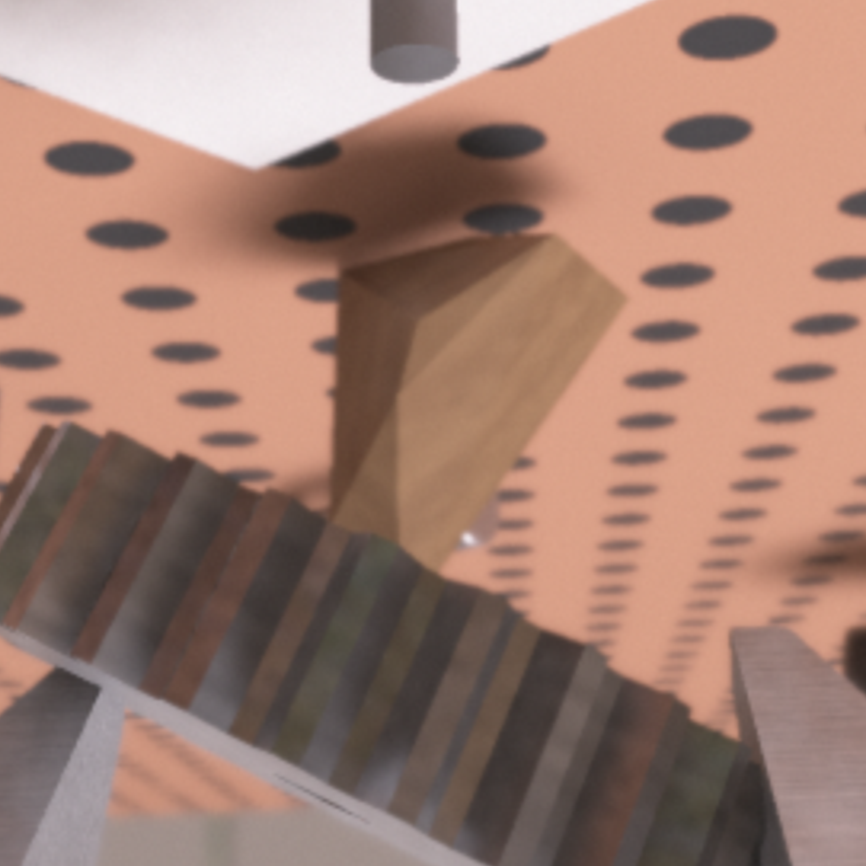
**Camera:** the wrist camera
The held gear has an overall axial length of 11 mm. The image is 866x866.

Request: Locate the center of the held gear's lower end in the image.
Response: (400, 616)

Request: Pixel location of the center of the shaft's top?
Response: (414, 64)

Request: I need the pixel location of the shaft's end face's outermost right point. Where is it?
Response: (459, 63)

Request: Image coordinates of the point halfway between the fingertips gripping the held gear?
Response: (424, 670)

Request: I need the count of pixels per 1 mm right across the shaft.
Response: 15.6

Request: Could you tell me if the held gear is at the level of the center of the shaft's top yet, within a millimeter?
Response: No

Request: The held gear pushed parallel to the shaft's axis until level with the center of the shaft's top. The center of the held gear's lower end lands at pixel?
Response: (392, 119)

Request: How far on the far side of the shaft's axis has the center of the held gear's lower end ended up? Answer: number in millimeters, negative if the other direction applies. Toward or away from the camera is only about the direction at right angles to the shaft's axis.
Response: +8.2

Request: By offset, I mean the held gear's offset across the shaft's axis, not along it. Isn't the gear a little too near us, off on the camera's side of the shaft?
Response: No

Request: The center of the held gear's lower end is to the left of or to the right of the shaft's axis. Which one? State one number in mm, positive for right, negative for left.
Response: -1.5

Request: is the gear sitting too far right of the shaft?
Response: no

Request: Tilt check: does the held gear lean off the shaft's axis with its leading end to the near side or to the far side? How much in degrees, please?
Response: Near side, 2 degrees

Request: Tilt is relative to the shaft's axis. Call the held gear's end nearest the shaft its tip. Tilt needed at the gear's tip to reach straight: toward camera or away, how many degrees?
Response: Away, 2°

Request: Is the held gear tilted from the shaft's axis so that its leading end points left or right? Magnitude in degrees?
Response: Right, 26 degrees

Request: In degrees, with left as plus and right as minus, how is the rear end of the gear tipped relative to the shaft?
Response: +26°

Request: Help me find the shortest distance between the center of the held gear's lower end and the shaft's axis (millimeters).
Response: 8.3 mm
